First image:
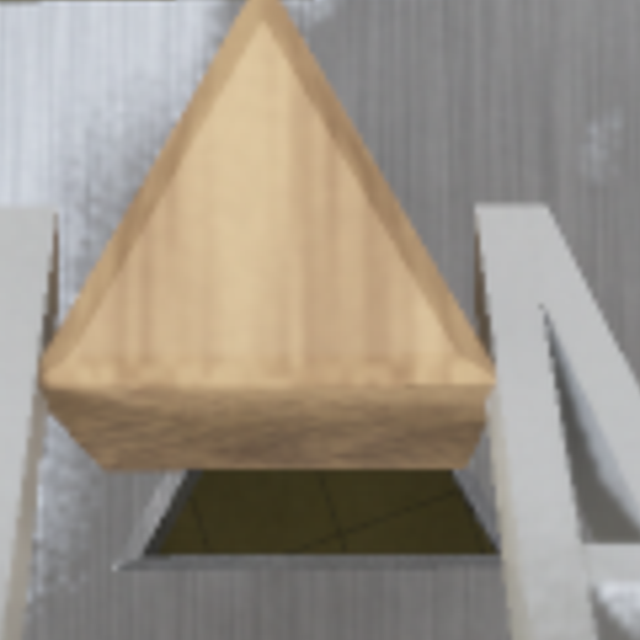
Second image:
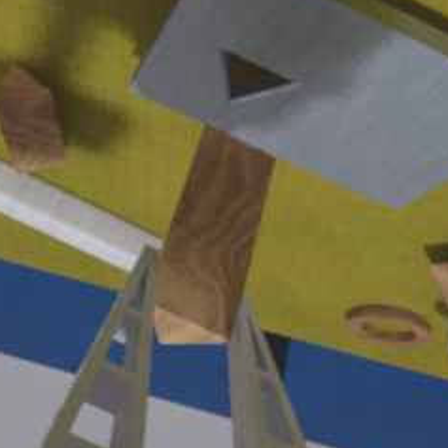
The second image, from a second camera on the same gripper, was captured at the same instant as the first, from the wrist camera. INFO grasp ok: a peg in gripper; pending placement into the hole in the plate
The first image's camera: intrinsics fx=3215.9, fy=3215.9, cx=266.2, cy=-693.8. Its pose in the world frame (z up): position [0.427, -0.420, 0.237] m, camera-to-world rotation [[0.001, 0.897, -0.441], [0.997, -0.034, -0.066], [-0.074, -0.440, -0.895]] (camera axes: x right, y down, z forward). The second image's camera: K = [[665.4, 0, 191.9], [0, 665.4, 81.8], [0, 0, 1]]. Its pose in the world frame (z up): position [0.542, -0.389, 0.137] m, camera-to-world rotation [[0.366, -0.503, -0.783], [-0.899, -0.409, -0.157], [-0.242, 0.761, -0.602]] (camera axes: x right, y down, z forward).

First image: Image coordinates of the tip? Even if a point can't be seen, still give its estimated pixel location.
(284, 362)
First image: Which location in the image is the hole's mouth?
(317, 443)
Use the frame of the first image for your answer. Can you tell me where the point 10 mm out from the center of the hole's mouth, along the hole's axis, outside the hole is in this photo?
(308, 423)
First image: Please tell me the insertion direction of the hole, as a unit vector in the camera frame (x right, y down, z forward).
[0.07, 0.44, 0.90]
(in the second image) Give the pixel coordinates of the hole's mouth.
(248, 80)
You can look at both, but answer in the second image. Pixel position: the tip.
(232, 148)
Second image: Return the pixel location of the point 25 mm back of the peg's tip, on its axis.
(207, 229)
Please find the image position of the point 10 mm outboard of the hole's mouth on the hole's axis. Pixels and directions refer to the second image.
(241, 108)
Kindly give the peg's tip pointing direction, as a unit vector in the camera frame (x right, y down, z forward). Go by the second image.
[0.27, -0.72, 0.64]
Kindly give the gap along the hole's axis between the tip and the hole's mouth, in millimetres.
22.0
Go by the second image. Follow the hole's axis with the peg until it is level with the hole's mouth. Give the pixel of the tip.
(248, 84)
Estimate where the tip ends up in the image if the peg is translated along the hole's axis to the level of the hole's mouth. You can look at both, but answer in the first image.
(307, 412)
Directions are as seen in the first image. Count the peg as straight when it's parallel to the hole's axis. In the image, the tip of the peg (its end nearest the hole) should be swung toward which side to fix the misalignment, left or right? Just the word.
right
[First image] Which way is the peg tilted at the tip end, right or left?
Left
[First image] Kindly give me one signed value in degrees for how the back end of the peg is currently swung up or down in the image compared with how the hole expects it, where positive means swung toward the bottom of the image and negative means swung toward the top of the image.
+2°
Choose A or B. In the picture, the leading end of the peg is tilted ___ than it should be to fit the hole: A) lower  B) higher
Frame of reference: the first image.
B
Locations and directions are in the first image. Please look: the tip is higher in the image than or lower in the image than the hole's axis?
Higher
